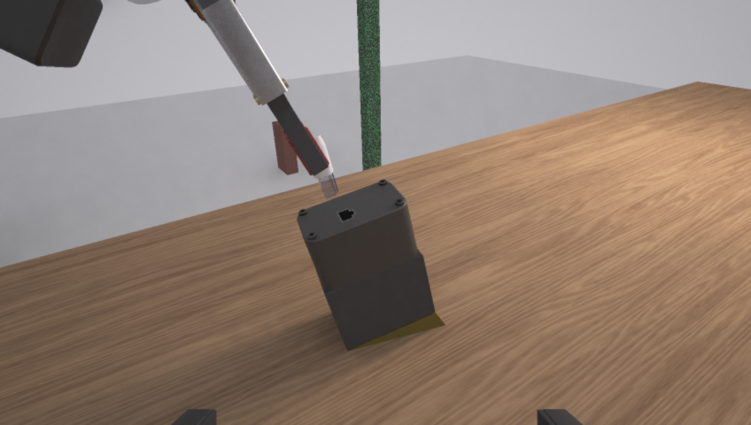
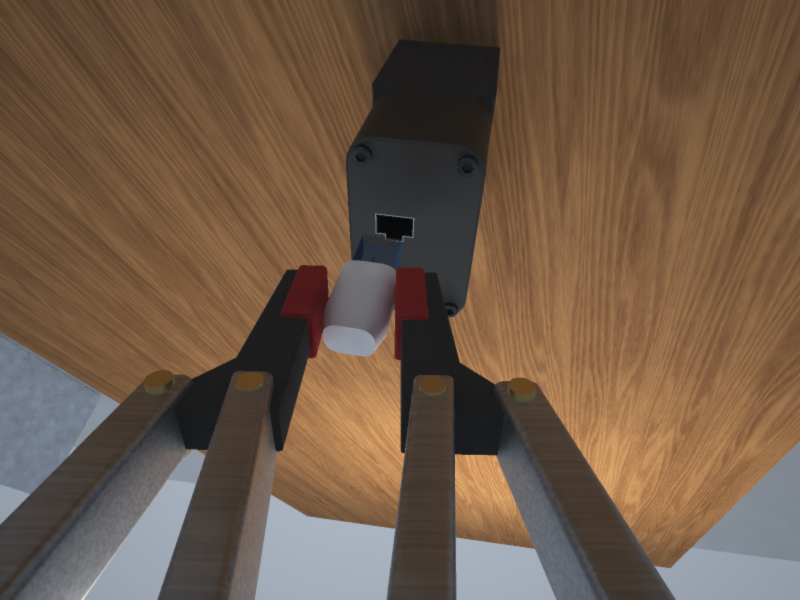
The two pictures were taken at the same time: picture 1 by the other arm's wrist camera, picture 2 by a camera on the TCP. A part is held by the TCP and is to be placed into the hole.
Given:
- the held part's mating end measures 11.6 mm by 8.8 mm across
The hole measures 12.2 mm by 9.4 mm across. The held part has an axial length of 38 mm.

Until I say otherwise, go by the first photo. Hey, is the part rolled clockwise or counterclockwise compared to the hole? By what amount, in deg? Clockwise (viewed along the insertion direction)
0 degrees
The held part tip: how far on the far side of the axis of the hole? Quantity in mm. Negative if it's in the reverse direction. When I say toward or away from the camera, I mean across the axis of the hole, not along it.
-0.7
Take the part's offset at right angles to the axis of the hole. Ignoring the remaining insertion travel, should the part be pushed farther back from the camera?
Yes.
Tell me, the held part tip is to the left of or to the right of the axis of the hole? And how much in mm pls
Left, 5.2 mm
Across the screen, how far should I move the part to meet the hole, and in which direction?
5.2 mm to the right
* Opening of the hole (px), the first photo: [345, 215]
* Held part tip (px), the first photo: [329, 193]
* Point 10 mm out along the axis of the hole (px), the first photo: [341, 202]
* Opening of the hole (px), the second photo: [394, 225]
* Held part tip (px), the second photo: [382, 245]
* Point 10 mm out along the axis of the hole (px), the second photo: [388, 243]
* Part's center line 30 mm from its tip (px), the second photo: [357, 316]
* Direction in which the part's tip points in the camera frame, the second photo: [0.18, -0.67, 0.72]
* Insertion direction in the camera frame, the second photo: [0.17, -0.67, 0.72]
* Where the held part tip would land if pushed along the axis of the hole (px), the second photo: [394, 212]
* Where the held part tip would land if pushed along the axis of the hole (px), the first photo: [337, 218]
